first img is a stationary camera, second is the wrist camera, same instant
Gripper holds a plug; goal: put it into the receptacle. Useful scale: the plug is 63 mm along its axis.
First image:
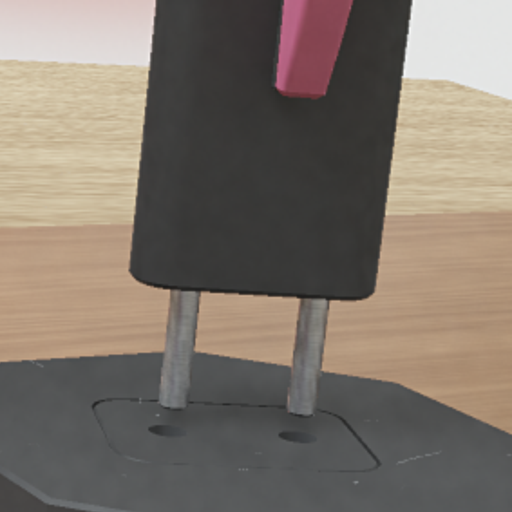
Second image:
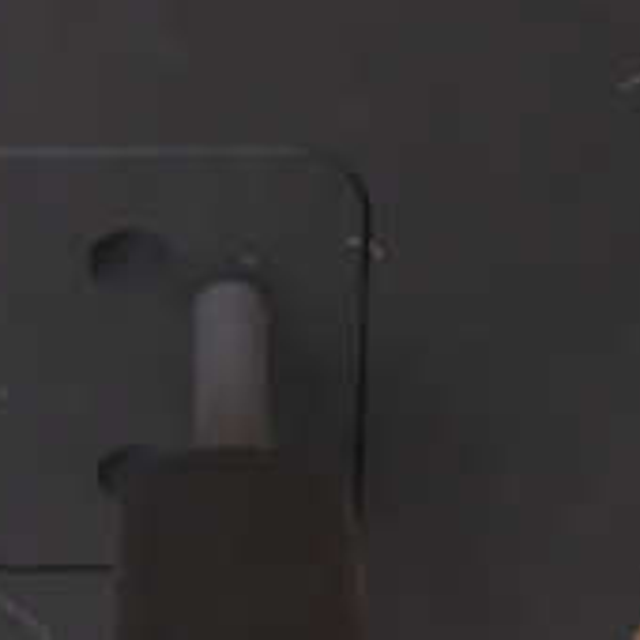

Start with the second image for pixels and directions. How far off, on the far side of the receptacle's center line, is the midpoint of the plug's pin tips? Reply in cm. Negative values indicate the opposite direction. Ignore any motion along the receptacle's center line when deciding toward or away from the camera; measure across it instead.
0.16
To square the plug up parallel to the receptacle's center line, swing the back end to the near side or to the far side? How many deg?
0 degrees
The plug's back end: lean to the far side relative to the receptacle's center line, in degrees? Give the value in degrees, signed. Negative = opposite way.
0
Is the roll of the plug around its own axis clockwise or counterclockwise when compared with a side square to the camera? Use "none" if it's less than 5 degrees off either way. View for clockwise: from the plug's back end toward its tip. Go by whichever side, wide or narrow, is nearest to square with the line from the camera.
none
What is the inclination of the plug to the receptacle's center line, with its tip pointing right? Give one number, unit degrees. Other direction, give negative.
0
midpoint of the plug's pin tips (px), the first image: [237, 410]
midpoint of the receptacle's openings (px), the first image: [233, 434]
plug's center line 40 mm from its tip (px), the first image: [268, 138]
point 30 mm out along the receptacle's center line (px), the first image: [256, 228]
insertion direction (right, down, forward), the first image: [-0.10, 0.96, 0.24]
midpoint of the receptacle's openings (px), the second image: [134, 371]
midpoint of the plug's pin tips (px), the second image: [228, 409]
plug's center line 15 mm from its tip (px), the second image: [232, 603]
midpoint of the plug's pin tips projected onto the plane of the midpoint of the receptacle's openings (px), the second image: [228, 389]
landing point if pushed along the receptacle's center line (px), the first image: [236, 421]
